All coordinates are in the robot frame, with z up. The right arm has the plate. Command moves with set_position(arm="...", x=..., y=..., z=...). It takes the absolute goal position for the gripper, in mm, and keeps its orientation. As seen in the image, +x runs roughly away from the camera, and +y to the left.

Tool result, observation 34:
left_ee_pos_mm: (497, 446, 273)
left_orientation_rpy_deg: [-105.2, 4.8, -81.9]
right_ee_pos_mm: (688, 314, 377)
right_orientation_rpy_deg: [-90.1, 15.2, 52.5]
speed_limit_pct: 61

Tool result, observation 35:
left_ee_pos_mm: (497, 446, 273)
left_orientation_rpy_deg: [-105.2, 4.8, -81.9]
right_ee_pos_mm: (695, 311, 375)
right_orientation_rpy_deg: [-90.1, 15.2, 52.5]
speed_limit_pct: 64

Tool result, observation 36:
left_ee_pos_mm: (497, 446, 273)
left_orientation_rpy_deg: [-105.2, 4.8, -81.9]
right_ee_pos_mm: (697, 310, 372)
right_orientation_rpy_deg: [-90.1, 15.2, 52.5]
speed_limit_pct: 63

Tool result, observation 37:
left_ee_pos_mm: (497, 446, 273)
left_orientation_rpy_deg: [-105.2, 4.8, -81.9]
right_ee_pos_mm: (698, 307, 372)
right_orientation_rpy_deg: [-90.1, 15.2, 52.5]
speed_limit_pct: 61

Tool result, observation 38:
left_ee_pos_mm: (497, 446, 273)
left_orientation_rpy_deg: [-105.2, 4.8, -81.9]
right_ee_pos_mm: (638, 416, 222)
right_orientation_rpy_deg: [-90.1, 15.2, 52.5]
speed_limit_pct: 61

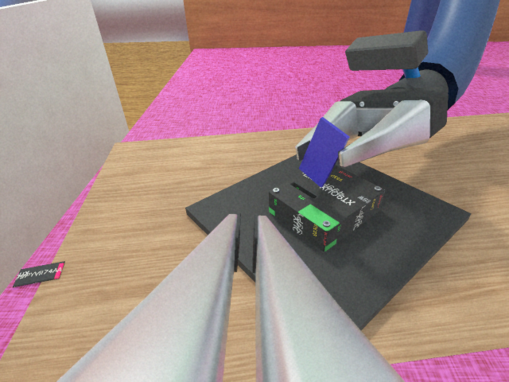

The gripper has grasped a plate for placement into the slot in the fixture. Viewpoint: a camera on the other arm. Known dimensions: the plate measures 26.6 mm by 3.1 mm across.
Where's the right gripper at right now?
(638, 416, 222)
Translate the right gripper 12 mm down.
set_position(arm="right", x=638, y=416, z=210)
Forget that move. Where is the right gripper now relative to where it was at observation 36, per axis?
(-59, 106, -150)
